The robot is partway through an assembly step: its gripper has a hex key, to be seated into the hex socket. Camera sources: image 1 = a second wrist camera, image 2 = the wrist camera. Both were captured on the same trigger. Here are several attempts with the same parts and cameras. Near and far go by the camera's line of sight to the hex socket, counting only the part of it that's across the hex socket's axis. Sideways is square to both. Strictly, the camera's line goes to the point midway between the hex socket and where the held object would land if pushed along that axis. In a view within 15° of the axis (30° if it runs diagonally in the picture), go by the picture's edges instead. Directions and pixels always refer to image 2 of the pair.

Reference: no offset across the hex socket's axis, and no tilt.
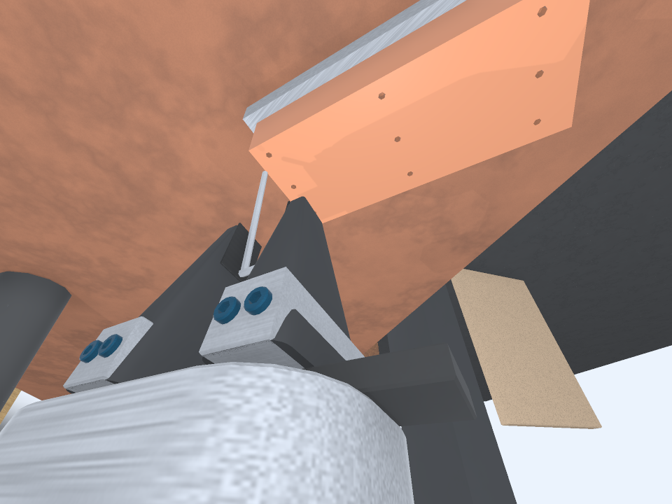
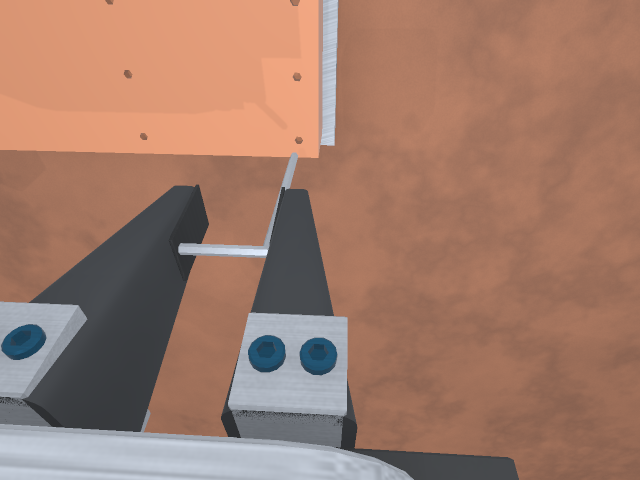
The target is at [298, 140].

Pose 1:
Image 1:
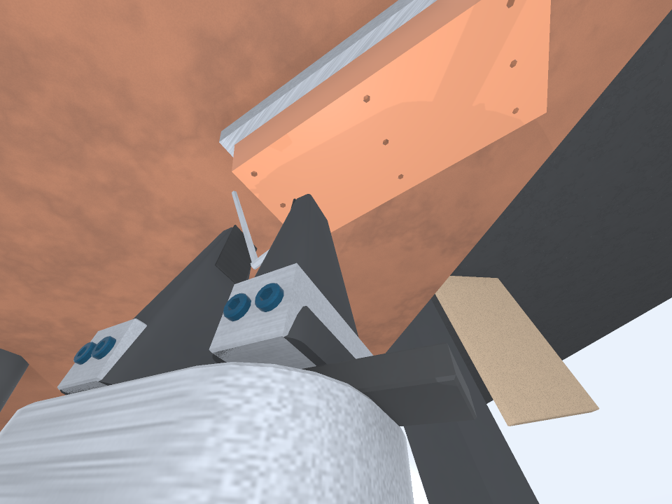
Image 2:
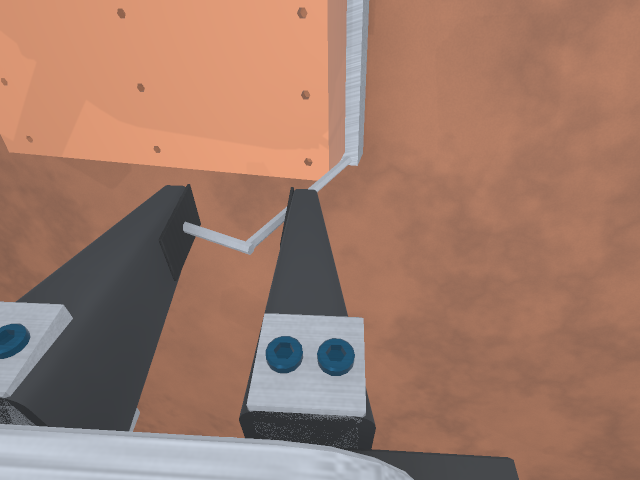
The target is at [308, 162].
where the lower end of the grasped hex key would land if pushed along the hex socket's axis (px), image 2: [348, 159]

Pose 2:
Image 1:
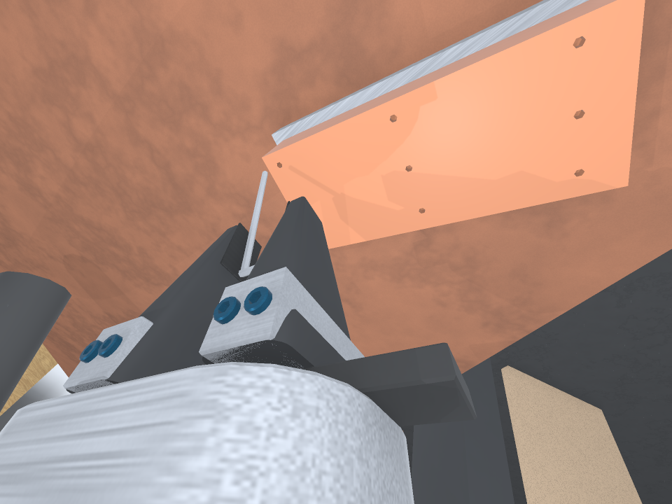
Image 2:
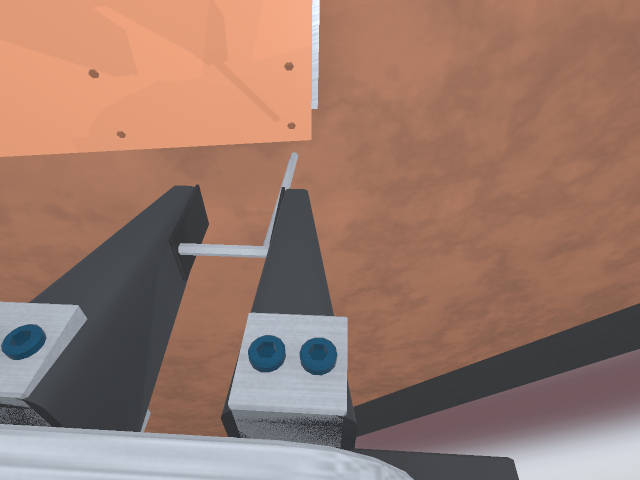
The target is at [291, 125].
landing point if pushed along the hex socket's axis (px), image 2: [291, 130]

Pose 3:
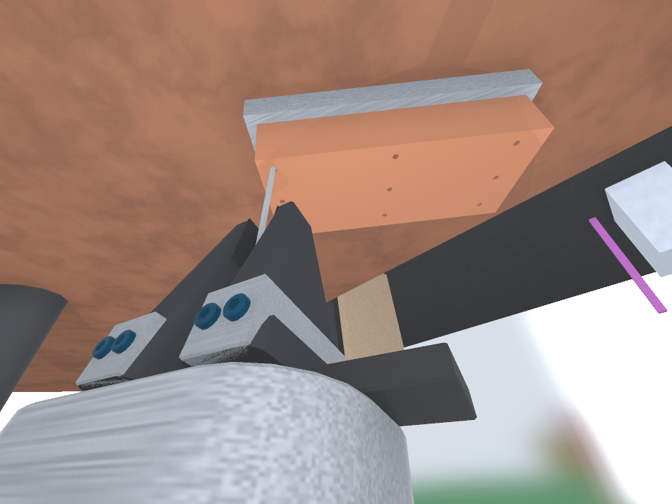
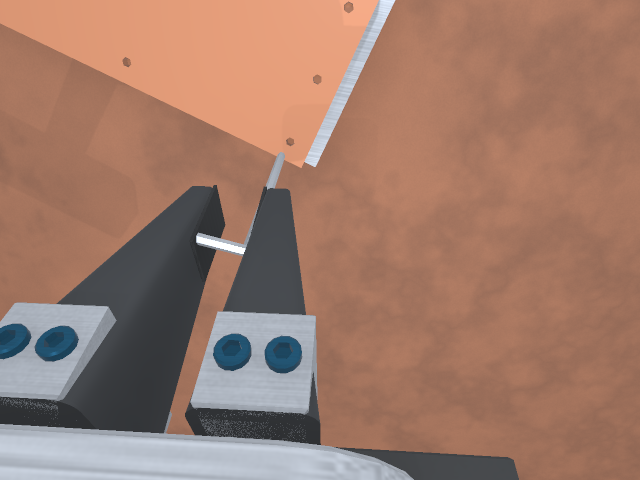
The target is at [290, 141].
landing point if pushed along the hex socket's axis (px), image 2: [283, 152]
